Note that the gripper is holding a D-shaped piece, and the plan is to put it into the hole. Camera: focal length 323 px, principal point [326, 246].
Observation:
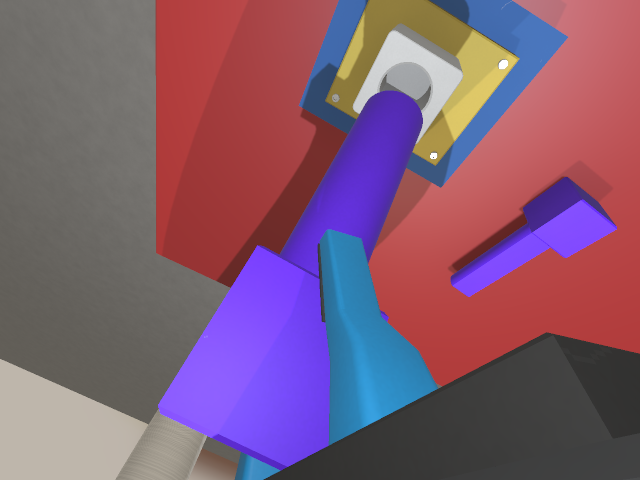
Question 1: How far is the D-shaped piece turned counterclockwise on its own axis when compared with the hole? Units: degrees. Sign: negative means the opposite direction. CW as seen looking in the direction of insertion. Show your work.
Across its leading end, its midline runs from [369, 103] to [415, 132]
Matched to the hole, that would run from [368, 104] to [415, 132]
So it's rolled about 1° clockwise
=> -1

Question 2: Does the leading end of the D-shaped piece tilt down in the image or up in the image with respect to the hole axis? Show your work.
Leading end at [392, 118]
50 mm back along its center line: [347, 211]
If it were straight, that would be at [373, 174]
The difference has a component of 45.3 px down in the image
At about 2.97 px/mm, that's 45.3 / 2.97 = 15.3 mm
Its rear end leans asin(15.3 / 50) = 18° that way, so its leading end points up in the image
=> Up
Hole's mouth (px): [404, 93]
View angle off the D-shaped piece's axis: 37°
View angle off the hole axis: 13°
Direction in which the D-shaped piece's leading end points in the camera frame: [0.38, -0.78, 0.49]

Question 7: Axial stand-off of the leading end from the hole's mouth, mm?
Unclear from nearly end-on: probably 32 to 51 mm. A side view would help.
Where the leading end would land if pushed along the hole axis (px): [400, 93]
